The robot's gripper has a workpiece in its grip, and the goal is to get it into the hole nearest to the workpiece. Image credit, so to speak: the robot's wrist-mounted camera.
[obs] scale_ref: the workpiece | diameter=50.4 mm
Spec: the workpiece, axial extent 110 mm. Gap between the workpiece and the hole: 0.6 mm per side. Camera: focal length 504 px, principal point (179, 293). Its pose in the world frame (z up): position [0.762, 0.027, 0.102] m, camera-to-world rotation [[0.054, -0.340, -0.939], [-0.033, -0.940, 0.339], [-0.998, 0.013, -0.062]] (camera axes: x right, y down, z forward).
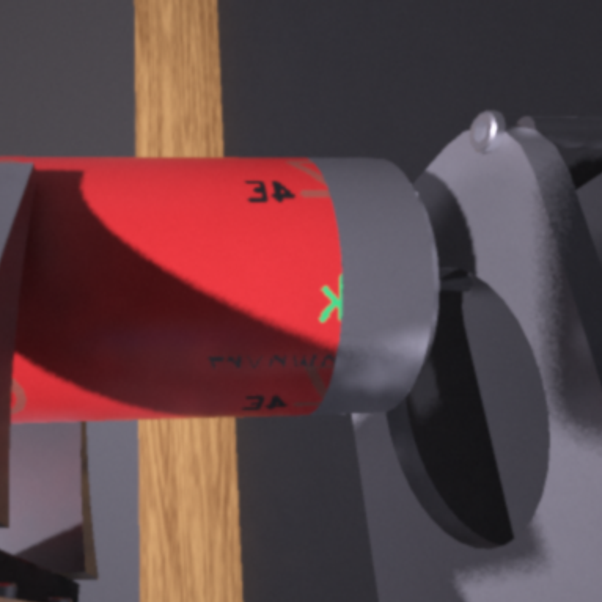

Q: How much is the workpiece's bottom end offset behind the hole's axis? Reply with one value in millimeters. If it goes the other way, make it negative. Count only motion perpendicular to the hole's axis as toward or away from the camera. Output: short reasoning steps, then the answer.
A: Leading end at (373, 285), hole at (444, 400)
Gap along the axis ≈ 11.1 mm
Pushed straight in, it lands at (426, 285)
Its miss has a component of 9.5 px away from the viewer
Scale that way ≈ 2.83 px/mm
Offset = 9.5 / 2.83 = 3.4 mm
Answer: +3.4

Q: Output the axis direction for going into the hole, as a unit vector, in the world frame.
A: [0.00, 0.00, -1.00]

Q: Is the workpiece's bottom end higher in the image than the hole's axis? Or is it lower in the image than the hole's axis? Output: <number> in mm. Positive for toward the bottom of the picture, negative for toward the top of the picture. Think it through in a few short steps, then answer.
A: Leading end at (373, 285), hole at (444, 400)
Gap along the axis ≈ 11.1 mm
Pushed straight in, it lands at (426, 285)
Its miss has a component of 115.4 px toward the top of the picture
Scale that way ≈ 5.05 px/mm
Offset = 115.4 / 5.05 = 22.9 mm
Answer: -22.9

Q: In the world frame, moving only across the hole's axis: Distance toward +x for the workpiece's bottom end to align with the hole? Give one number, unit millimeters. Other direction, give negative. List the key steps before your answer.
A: Move toward the bottom of the picture ≈ 22.9 mm, along [-0.24, -0.97, 0.00]
Move away from the viewer ≈ -3.4 mm, along [-0.97, 0.24, 0.00]
x: 22.9 × -0.24 + -3.4 × -0.97 = -2.2 mm
Answer: -2.2

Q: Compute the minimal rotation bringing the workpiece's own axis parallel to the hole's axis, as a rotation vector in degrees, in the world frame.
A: [0, 0, 0]

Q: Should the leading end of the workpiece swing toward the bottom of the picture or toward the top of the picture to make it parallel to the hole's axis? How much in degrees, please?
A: 0°
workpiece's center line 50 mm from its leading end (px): (127, 289)
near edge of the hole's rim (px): (548, 419)
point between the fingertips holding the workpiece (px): (26, 267)
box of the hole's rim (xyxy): [382, 267, 549, 549]
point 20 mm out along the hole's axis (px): (343, 403)
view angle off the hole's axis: 60°
